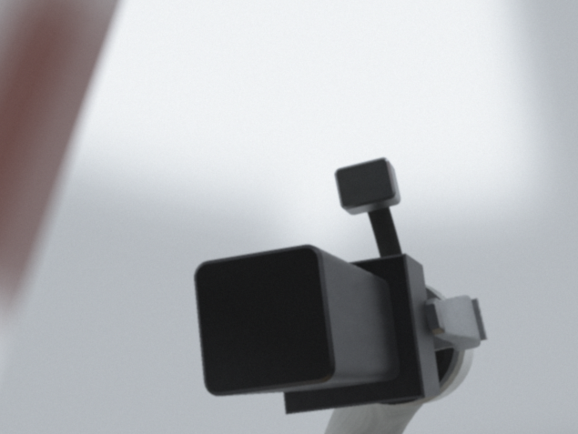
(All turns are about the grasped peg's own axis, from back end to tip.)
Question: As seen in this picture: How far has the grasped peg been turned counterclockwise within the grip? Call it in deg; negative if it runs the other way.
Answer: -5
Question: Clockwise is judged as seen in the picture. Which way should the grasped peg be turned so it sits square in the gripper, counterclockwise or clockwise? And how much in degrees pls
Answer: 5 degrees counterclockwise
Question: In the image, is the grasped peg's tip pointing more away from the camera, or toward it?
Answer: Toward
